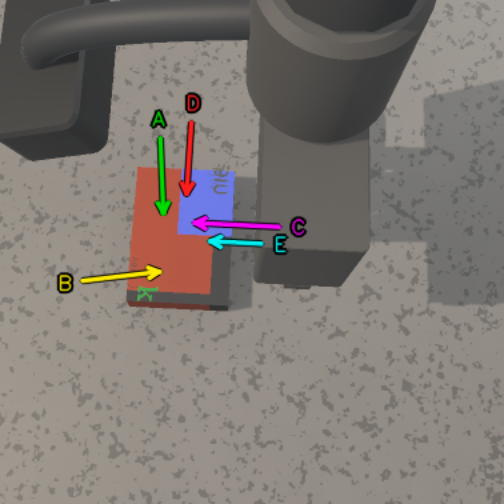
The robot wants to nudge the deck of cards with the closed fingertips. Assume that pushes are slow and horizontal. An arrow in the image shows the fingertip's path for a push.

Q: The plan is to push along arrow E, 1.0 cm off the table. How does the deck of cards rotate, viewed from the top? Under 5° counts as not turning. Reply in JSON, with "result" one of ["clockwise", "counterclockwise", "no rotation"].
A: {"result": "no rotation"}

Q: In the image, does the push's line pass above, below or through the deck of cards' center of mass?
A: Through it

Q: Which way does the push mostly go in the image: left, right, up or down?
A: left

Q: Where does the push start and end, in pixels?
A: From (261, 243) to (210, 241)
